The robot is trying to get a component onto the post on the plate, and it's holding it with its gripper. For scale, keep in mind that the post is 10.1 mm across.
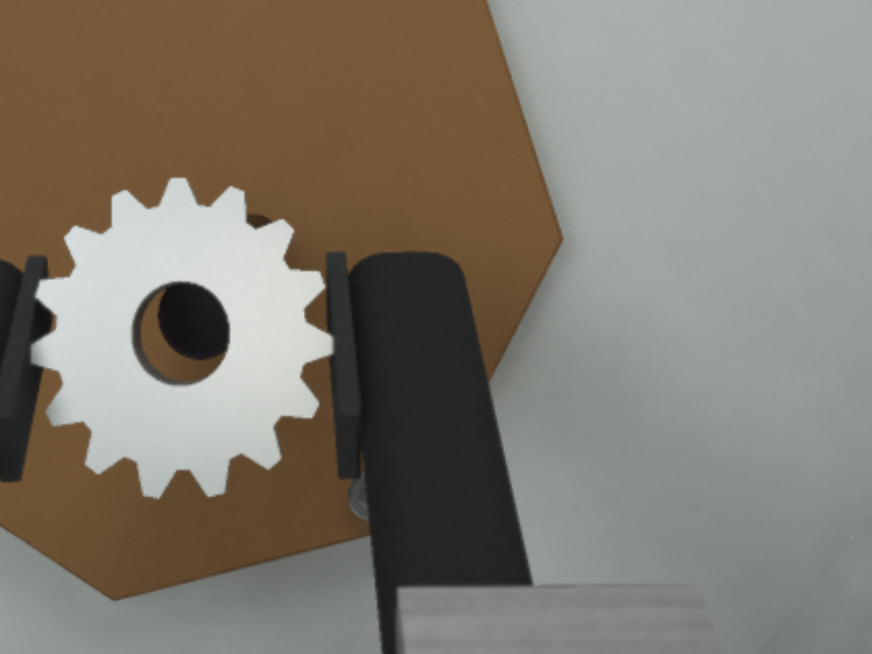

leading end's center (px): (186, 331)
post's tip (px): (198, 317)
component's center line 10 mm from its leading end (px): (181, 332)
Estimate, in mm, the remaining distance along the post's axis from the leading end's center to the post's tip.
Hard to tell from nearly end-on: about 0 to 12 mm. A look from the side would settle it.
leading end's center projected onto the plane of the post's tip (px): (198, 316)
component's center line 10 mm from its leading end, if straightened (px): (171, 351)
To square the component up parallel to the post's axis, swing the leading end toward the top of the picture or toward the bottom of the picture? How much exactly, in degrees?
up, 11°
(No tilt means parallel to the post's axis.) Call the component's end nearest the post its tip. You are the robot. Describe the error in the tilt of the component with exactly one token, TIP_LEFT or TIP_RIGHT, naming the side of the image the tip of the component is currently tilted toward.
TIP_LEFT
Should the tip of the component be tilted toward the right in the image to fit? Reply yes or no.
yes
